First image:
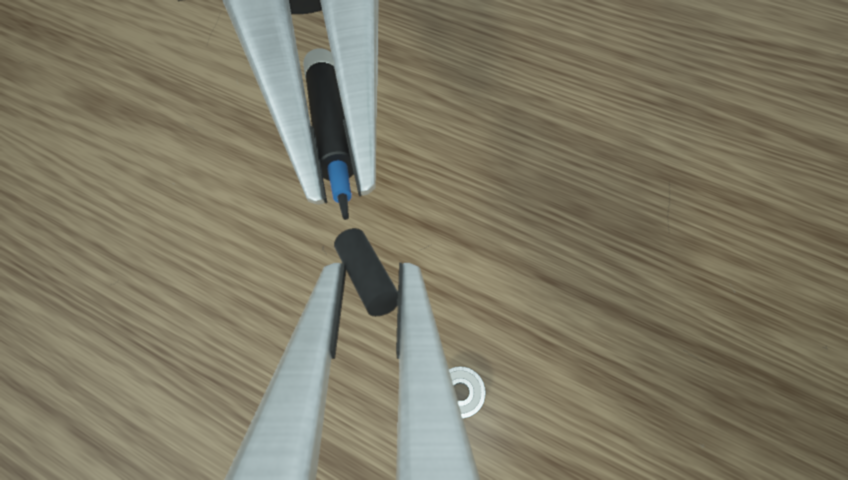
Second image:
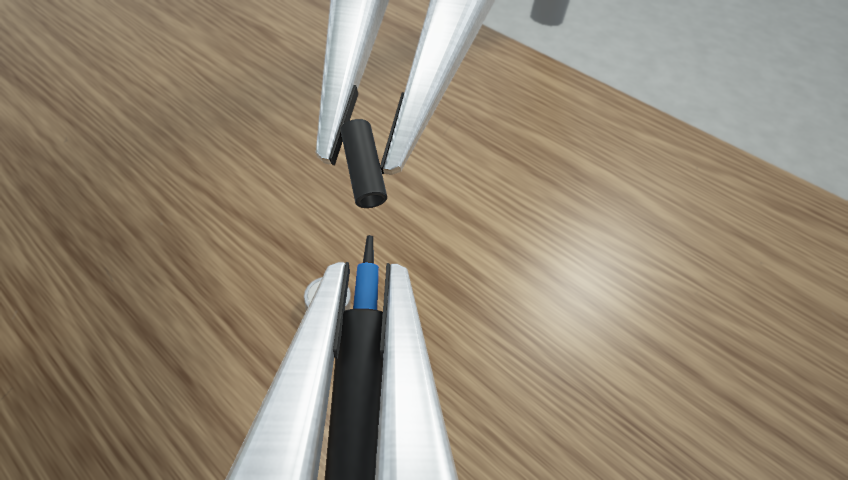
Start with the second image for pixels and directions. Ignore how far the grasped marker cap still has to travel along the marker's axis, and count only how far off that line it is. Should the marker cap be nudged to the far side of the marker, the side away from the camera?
Yes
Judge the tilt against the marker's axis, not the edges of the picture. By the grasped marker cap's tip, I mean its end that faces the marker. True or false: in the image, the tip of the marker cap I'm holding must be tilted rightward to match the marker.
False
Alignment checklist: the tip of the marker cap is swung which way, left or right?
right
